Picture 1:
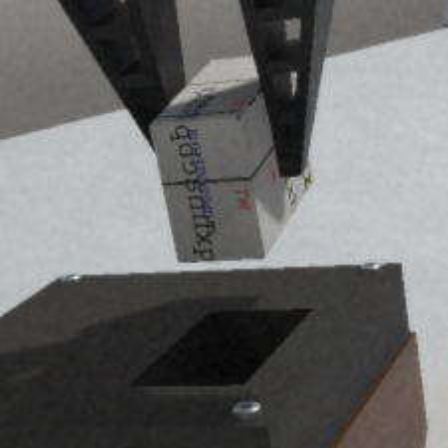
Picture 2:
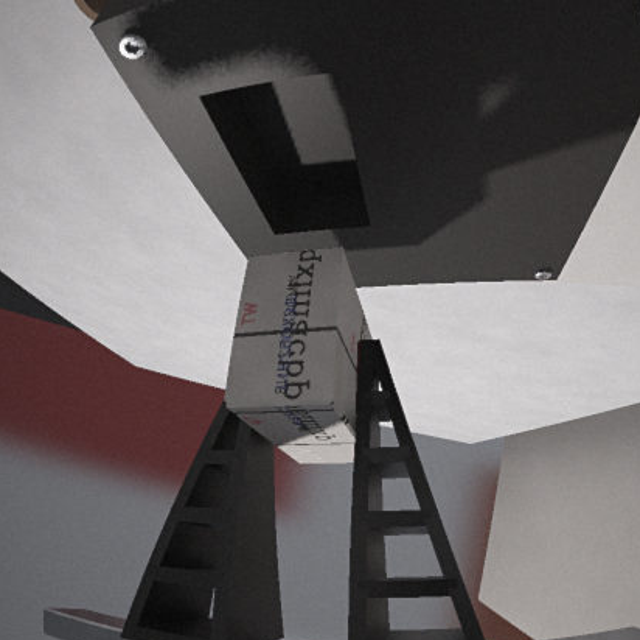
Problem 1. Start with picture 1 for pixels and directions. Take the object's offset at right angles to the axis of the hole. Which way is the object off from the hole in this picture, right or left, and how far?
Right, 8 mm
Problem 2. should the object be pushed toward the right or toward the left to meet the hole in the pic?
toward the left
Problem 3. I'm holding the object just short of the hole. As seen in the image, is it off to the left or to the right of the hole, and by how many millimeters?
To the right, 8 mm
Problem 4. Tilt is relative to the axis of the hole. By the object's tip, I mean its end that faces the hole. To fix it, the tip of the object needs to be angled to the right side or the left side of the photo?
It needs to be angled to the left side.
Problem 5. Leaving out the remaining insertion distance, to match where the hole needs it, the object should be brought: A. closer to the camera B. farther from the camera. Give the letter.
A
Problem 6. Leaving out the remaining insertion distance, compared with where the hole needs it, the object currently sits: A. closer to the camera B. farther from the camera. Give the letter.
B
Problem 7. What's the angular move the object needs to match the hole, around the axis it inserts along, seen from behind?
2 degrees clockwise
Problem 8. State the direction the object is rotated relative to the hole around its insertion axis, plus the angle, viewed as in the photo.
counterclockwise, 2°
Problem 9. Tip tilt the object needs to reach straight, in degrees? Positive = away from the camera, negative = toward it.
-8°
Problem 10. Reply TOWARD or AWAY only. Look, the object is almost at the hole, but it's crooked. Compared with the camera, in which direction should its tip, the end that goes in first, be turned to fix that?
TOWARD
